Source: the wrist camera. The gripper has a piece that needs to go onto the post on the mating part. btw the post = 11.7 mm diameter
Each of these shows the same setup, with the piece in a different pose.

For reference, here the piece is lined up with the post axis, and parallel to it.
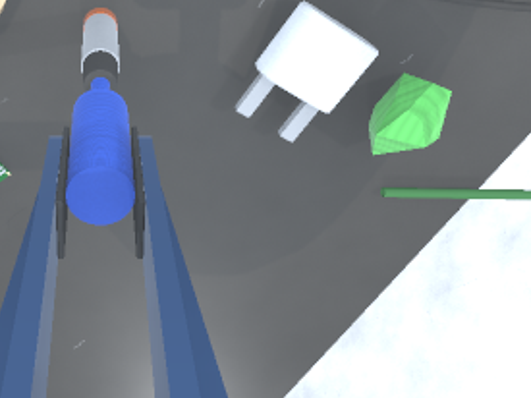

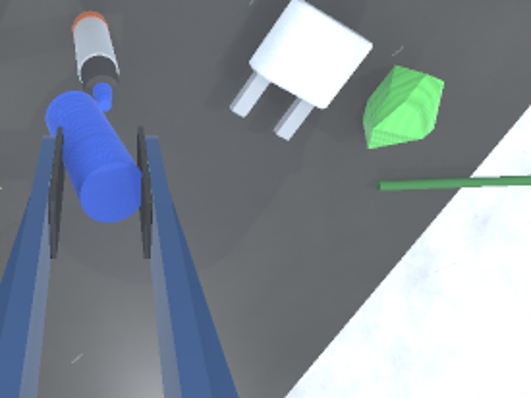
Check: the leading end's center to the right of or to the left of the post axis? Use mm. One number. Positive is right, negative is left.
-9.4
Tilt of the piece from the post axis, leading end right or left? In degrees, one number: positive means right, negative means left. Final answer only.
-10
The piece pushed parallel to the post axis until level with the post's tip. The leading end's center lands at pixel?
(72,113)
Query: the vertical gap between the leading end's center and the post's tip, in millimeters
1.5

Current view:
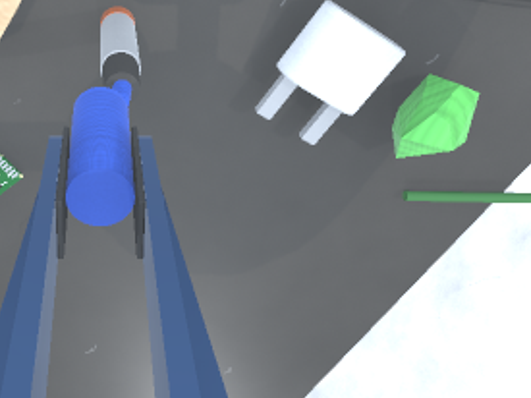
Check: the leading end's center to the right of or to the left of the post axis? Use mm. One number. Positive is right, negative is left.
-6.3
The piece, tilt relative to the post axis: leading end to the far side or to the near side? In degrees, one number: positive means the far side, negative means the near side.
-1
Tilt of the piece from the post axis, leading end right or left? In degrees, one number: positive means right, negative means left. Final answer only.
0
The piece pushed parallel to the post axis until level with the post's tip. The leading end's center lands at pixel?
(100,108)
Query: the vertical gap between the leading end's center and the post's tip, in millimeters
2.2

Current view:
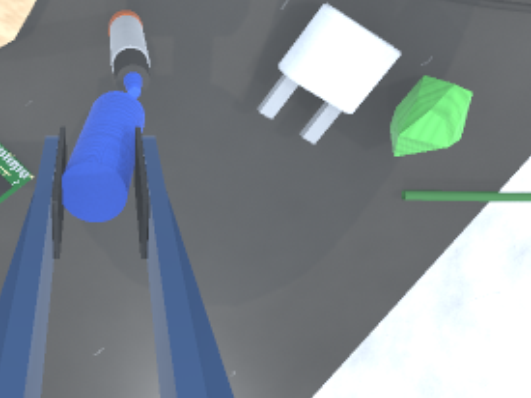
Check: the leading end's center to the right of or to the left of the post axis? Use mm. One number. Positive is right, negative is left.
-5.5
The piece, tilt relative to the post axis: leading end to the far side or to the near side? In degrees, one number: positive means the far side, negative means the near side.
1
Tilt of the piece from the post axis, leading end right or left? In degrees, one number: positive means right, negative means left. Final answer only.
9
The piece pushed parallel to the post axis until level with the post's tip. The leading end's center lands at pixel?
(116,99)
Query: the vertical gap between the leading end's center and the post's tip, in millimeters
13.0

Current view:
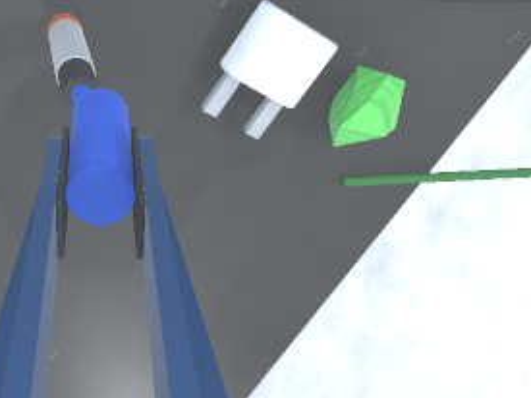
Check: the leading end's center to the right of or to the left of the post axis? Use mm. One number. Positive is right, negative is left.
4.0
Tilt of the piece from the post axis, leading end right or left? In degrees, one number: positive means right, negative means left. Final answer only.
7
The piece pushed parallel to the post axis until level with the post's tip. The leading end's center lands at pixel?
(98,106)
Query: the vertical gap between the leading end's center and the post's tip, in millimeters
4.6

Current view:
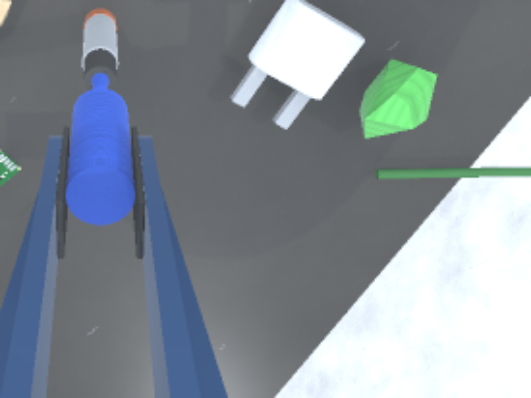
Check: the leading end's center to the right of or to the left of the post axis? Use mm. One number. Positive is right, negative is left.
0.1
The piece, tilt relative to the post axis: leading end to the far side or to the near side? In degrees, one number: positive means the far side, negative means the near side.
0
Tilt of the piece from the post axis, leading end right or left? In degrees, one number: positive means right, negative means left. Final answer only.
0
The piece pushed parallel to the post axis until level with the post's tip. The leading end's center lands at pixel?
(100,79)
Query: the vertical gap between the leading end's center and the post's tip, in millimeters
24.6

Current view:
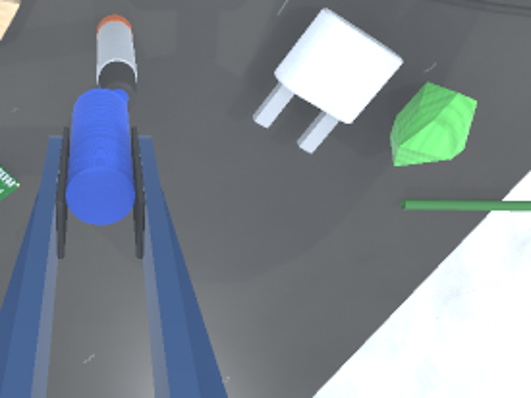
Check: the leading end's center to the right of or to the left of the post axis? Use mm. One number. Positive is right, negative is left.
-5.2
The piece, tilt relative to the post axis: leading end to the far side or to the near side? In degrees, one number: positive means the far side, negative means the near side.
0
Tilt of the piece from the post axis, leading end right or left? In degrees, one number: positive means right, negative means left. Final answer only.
0
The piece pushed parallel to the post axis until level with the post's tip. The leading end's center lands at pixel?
(100,112)
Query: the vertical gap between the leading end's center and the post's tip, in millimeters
0.2

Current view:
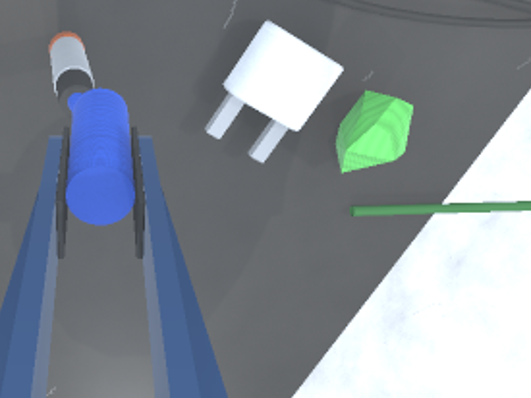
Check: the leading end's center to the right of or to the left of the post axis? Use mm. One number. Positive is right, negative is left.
5.6
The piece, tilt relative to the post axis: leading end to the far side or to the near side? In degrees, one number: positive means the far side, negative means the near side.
-3
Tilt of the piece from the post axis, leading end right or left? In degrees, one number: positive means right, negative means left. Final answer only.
7
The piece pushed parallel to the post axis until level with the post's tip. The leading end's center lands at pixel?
(100,111)
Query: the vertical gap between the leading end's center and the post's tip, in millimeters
1.1
